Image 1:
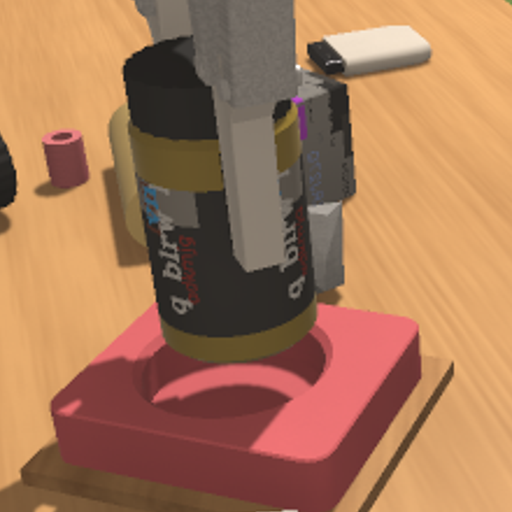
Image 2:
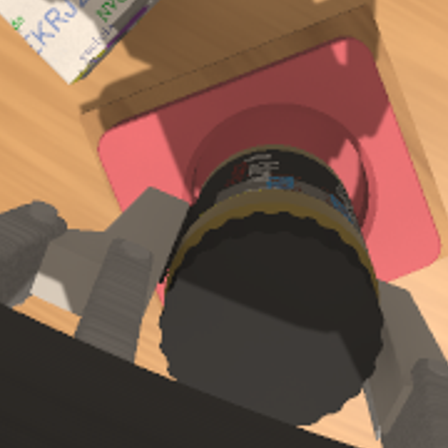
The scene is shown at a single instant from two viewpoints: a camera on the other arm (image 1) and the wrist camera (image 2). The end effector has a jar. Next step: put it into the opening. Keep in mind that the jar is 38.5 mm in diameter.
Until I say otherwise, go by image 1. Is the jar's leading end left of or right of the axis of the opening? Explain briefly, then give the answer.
Leading end at (241, 325), opening at (233, 359)
Gap along the axis ≈ 9.3 mm
Pushed straight in, it lands at (245, 357)
Its miss has a component of 12.2 px right
Scale that way ≈ 4.03 px/mm
Offset = 12.2 / 4.03 = 3.0 mm
Answer: Right

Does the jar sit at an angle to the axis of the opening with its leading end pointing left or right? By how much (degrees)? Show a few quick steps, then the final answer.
Leading end at (241, 325)
50 mm back along its center line: (216, 141)
If it were straight, that would be at (215, 141)
The difference has a component of 0.7 px right
At about 4.4 px/mm, that's 0.7 / 4.4 = 0.2 mm
Its rear end leans asin(0.2 / 50) = 0° that way
Answer: 0°

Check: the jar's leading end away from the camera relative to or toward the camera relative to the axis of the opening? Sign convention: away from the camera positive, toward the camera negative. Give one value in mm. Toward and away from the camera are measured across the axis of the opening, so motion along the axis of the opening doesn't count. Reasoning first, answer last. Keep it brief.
Image 1: leading end at (241, 325), opening at (233, 359)
Image 2: leading end at (273, 219), opening at (279, 199)
Let g be the gap along the axis, d the offset away from image 1's camera, and s the offset to the right in image 1
s ≈ 3.0 mm
In image 1 it looks 8.1 mm out along the axis: 0.85 g + 0.53 d = 8.1
In image 2 it looks -1.6 mm across the axis (right is positive): 0.8 d - 0.61 s = -1.6
Solving: g = 9.4 mm, d = 0.3 mm
Answer: 0.3
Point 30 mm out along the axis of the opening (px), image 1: (218, 255)
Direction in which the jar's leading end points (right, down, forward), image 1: [0.03, 0.88, 0.48]
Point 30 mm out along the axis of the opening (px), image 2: (280, 233)
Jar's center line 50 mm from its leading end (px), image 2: (271, 293)
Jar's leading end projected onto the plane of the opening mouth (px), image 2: (273, 209)
